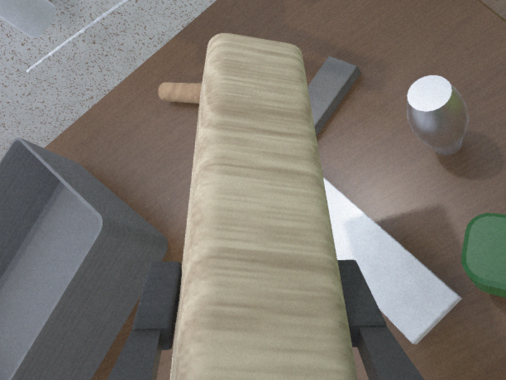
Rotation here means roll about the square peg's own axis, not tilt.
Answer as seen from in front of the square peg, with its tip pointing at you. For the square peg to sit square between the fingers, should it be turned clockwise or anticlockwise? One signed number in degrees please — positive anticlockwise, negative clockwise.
-10
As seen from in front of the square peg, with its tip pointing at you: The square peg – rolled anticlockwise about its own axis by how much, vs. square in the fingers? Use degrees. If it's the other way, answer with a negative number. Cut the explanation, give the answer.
10
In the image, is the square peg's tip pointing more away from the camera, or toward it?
away
